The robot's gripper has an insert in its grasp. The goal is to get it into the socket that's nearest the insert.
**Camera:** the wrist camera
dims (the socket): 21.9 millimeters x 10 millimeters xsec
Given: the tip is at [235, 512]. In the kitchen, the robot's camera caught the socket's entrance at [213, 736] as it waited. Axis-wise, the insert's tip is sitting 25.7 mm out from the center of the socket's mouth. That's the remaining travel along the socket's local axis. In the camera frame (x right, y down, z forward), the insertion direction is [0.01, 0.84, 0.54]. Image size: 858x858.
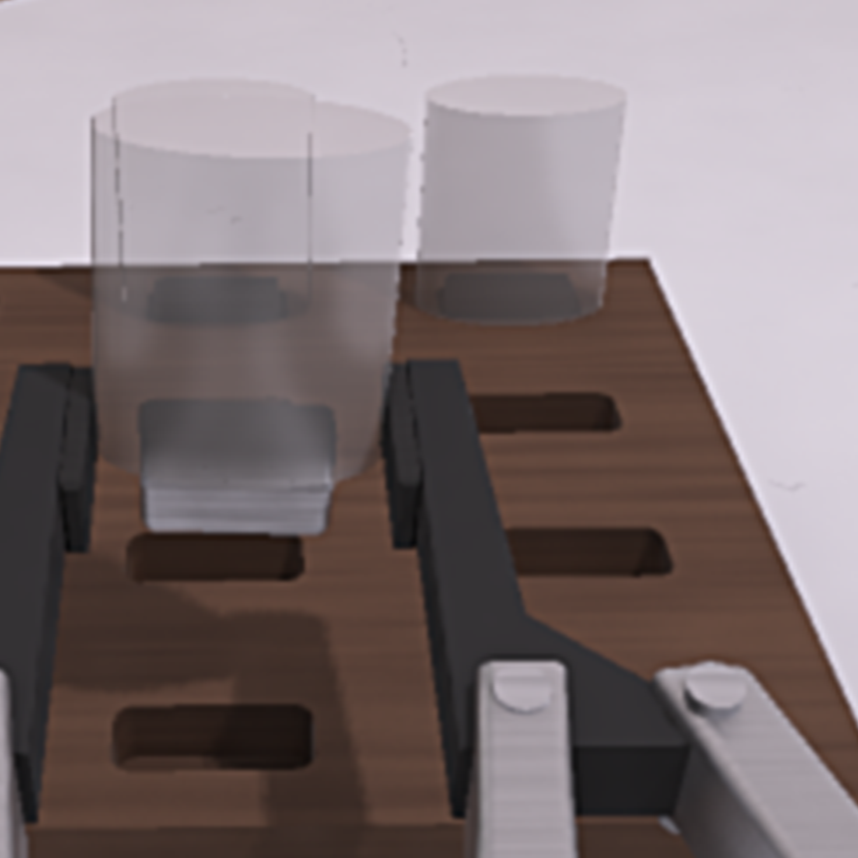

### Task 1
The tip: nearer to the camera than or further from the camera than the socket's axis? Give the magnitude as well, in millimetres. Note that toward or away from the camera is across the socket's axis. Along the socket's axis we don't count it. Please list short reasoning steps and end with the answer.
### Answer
Tip at [235, 512], socket at [213, 736]
Gap along the axis ≈ 25.7 mm
Pushed straight in, it lands at [237, 698]
Its miss has a component of 37.7 px further from the camera
Scale that way ≈ 6.47 px/mm
Offset = 37.7 / 6.47 = 5.8 mm
=> Further, 5.8 mm
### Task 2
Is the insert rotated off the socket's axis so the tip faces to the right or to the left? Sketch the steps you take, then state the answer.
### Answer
Tip at [235, 512]
30 mm back along its center line: [246, 248]
If it were straight, that would be at [231, 253]
The difference has a component of 15.6 px to the right
At about 10.74 px/mm, that's 15.6 / 10.74 = 1.5 mm
Its back end leans asin(1.5 / 30) = 3° that way, so its tip points to the left
=> Left
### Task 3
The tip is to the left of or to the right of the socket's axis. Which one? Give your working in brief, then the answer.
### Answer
Tip at [235, 512], socket at [213, 736]
Gap along the axis ≈ 25.7 mm
Pushed straight in, it lands at [237, 698]
Its miss has a component of 25.4 px to the right
Scale that way ≈ 9.15 px/mm
Offset = 25.4 / 9.15 = 2.8 mm
=> Right
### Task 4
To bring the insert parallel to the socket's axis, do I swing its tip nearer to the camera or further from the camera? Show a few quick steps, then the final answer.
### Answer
If it were straight, the insert would be seen about 53° from end-on
It's seen about 55° from end-on
Its back end leans 55 - 53 = 2° further from the camera, so its tip points nearer to the camera
=> Further
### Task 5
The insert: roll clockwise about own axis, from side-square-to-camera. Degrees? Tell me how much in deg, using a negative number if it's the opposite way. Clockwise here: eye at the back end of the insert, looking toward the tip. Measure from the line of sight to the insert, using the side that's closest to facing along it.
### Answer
-2
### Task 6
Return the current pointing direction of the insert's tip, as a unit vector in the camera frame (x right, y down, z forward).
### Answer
[-0.04, 0.86, 0.50]
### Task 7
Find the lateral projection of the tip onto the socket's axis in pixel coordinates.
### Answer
[208, 548]
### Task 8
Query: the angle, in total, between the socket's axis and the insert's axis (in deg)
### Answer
3 degrees
